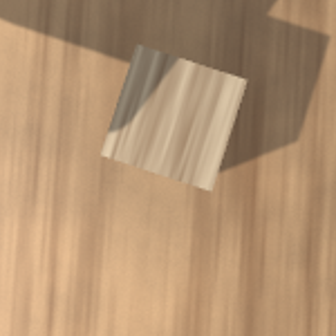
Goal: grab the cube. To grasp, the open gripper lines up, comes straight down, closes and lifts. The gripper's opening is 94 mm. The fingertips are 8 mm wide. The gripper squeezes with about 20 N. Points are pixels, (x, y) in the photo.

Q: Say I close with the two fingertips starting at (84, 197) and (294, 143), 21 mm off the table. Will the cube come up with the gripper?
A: No
